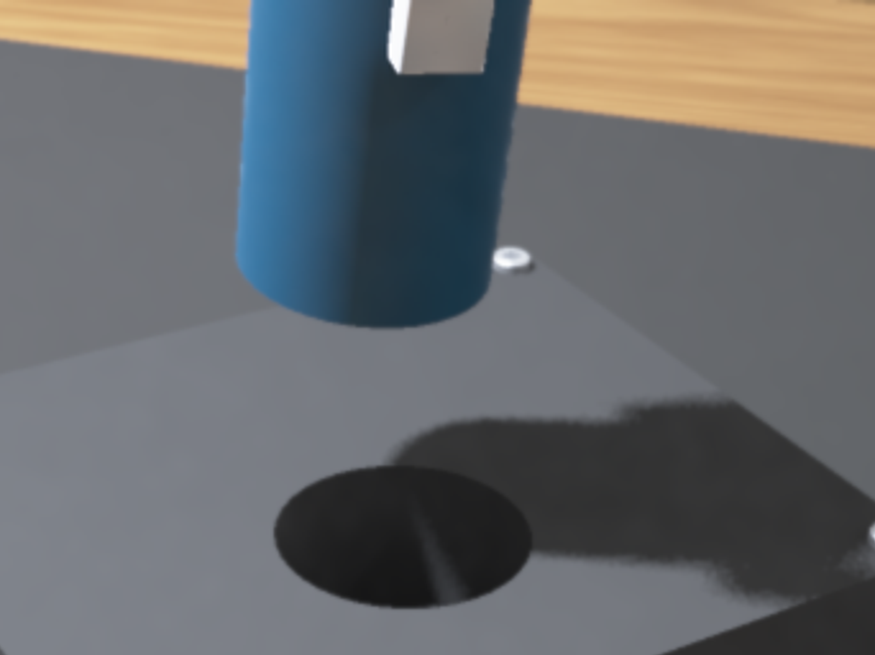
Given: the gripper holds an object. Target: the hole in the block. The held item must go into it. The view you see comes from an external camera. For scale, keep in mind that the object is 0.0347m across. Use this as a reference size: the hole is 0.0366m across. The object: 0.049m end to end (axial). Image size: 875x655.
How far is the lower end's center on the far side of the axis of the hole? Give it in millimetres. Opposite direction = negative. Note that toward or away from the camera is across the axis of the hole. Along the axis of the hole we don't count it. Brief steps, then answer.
Lower end at (364, 262), hole at (403, 533)
Gap along the axis ≈ 34.3 mm
Pushed straight in, it lands at (358, 479)
Its miss has a component of 52.8 px away from the camera
Scale that way ≈ 3.78 px/mm
Offset = 52.8 / 3.78 = 14.0 mm
So: 14.0

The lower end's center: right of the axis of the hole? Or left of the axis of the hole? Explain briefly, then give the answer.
Lower end at (364, 262), hole at (403, 533)
Gap along the axis ≈ 34.3 mm
Pushed straight in, it lands at (358, 479)
Its miss has a component of 46.6 px left
Scale that way ≈ 6.96 px/mm
Offset = 46.6 / 6.96 = 6.7 mm
So: left

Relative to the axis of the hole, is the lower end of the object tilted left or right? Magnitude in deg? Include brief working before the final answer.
Lower end at (364, 262)
30 mm back along its center line: (386, 48)
If it were straight, that would be at (369, 43)
The difference has a component of 16.5 px right
At about 7.92 px/mm, that's 16.5 / 7.92 = 2.1 mm
Its top leans asin(2.1 / 30) = 4° that way, so its lower end points left
So: left, 4 degrees

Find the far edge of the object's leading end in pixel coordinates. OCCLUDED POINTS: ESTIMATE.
(367, 203)

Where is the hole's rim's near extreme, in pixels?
(402, 608)

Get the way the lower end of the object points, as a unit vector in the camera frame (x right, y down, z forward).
[-0.11, 0.74, 0.66]
